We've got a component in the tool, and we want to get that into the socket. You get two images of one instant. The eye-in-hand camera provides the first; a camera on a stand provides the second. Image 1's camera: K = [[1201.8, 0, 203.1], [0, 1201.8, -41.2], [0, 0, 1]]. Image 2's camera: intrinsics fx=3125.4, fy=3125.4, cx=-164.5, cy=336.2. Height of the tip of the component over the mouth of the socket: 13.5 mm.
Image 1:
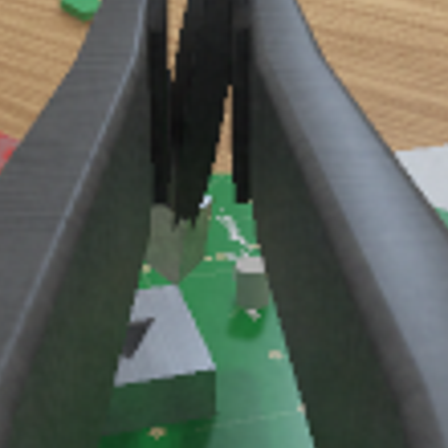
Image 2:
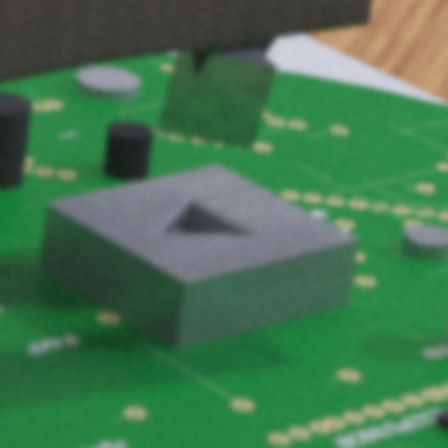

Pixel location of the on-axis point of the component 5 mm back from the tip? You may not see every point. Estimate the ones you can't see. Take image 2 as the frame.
x=214, y=82
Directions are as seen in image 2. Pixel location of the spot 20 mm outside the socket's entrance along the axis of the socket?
x=227, y=32
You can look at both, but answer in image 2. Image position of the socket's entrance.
x=202, y=220
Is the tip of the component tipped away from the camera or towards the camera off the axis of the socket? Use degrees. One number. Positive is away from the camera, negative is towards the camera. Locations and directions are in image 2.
6.9
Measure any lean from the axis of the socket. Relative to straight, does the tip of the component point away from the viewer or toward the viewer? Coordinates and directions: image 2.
away
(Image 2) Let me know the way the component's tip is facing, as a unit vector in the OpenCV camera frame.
[-0.18, 0.82, 0.54]
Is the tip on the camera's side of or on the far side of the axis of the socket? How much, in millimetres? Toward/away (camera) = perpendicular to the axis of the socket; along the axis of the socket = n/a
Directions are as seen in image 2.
9.5 mm to the camera's side
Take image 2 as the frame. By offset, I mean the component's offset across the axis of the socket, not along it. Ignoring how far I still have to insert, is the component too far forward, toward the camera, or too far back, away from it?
It's too far forward.
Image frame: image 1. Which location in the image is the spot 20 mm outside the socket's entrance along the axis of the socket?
x=115, y=205
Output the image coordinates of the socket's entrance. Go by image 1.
x=121, y=335
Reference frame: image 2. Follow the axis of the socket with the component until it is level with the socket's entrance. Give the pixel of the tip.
x=185, y=256
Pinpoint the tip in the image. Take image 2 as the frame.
x=202, y=127
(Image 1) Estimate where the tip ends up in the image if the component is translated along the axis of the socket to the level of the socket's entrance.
x=175, y=357
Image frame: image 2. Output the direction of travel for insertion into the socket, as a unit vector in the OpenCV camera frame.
[-0.07, 0.90, 0.43]
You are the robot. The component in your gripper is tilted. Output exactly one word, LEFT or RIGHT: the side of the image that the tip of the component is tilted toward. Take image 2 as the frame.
LEFT
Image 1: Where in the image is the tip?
x=171, y=267
